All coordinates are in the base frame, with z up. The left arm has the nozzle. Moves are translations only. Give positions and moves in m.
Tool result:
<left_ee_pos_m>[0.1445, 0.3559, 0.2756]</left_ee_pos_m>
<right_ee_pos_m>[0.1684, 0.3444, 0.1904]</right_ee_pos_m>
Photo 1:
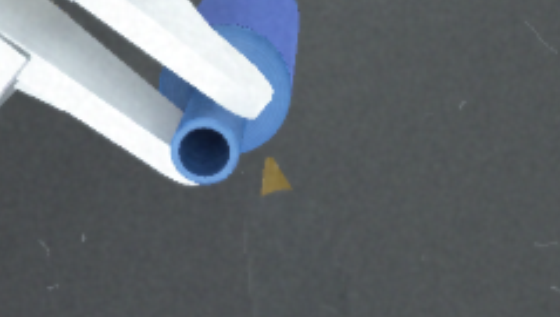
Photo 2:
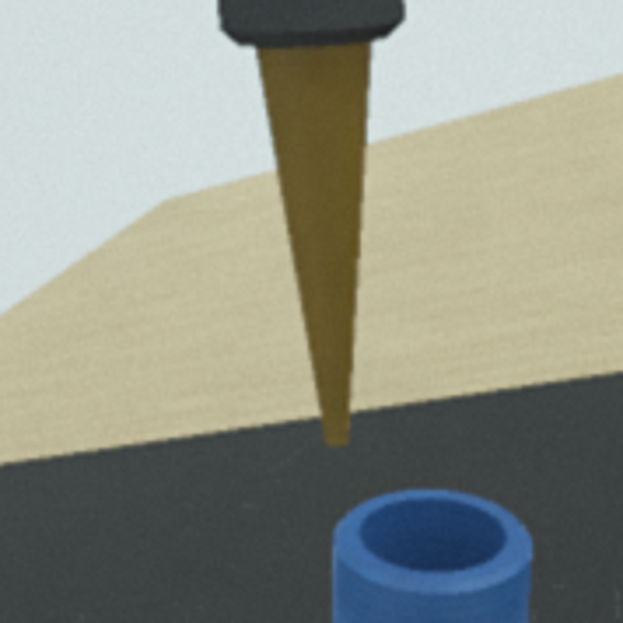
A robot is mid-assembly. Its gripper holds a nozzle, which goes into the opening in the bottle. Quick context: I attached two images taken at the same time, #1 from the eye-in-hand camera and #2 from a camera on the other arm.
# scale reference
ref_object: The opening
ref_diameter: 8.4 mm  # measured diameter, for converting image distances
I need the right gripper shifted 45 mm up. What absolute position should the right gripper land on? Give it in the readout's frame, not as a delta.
[0.1684, 0.3444, 0.2354]
